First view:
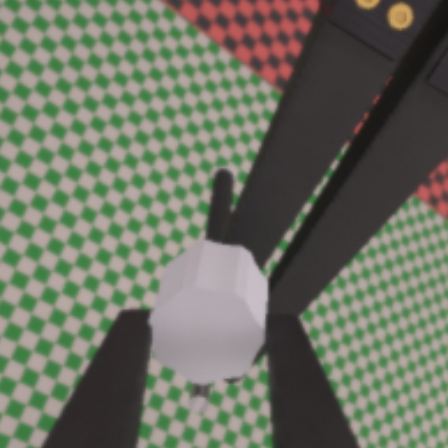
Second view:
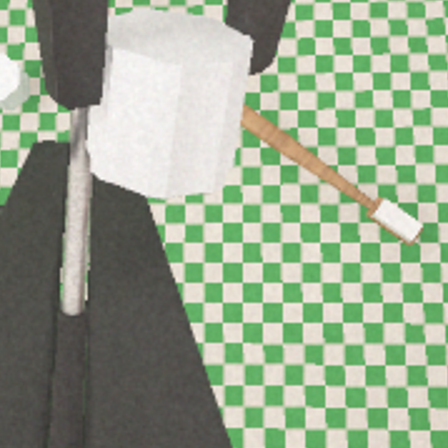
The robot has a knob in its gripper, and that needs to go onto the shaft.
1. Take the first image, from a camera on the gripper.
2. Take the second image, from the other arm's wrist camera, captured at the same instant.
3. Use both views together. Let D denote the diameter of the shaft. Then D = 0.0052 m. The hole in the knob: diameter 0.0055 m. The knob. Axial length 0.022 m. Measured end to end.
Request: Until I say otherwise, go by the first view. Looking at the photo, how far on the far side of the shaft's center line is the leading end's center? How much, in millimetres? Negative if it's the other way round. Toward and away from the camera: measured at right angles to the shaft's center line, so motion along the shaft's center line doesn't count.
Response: -35.0
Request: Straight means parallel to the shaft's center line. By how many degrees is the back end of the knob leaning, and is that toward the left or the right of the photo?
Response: 2°, toward the left.
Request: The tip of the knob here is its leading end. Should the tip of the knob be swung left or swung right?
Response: It should be swung left.
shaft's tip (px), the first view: [198, 404]
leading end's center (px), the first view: [215, 286]
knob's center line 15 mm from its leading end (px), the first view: [209, 319]
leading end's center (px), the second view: [159, 161]
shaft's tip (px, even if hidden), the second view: [85, 81]
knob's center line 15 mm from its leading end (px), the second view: [170, 76]
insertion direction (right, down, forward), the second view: [-0.11, 0.90, 0.42]
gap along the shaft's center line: 1.3 mm
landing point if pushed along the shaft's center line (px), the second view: [158, 168]
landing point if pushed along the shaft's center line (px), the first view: [215, 283]
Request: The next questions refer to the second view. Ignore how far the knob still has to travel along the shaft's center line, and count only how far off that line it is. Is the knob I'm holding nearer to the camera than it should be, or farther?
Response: It's nearer than it should be.
